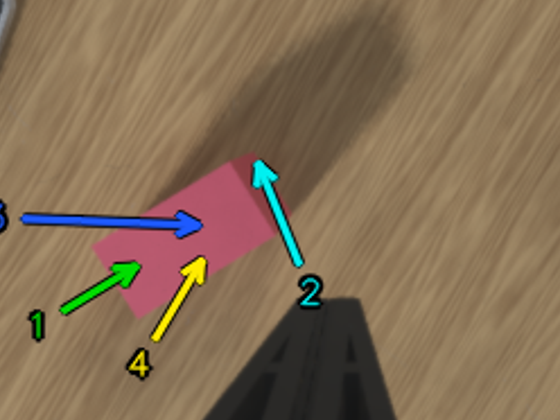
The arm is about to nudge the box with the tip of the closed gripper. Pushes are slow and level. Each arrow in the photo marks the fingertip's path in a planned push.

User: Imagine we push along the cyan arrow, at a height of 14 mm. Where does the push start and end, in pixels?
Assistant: From [298, 263] to [258, 164]

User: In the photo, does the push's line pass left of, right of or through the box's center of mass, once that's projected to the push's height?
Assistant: Right of it

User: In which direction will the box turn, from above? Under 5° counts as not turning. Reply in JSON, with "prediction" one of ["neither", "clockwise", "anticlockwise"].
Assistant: {"prediction": "anticlockwise"}
